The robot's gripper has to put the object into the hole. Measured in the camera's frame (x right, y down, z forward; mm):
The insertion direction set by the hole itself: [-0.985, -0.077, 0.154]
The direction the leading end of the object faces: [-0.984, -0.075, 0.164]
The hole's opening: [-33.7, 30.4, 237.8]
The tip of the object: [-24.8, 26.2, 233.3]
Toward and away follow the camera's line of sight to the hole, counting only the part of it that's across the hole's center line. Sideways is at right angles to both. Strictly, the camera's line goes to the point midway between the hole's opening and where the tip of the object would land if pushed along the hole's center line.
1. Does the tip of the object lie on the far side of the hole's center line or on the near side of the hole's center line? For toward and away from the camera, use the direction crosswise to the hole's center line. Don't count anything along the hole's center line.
Near side
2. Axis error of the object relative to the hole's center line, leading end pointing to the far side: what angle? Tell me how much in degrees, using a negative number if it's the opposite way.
1
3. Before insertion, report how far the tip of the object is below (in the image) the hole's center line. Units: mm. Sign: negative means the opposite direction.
-4.4
